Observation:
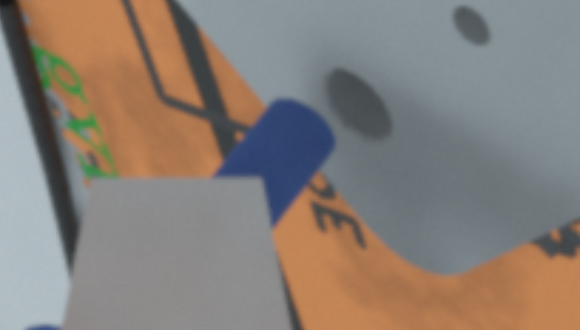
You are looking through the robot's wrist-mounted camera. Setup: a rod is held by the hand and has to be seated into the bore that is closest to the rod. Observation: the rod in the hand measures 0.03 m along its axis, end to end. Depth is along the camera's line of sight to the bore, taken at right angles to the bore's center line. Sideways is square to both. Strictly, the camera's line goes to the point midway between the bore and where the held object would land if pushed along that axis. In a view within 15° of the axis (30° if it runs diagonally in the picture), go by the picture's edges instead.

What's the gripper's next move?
Tilt the rod's back end 9° up in the image and 4° away from the camera, pivoting on its leading end. Move the rod 1.5 mm down in the image and 1.6 mm toward the camera. Then push it straight in.
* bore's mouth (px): (356, 106)
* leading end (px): (301, 127)
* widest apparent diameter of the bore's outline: 85 px
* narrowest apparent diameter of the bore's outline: 43 px
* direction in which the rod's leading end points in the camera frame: [0.55, -0.69, 0.47]
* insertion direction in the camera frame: [0.69, -0.60, 0.41]
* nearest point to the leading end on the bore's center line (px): (323, 135)
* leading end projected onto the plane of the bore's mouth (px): (334, 99)
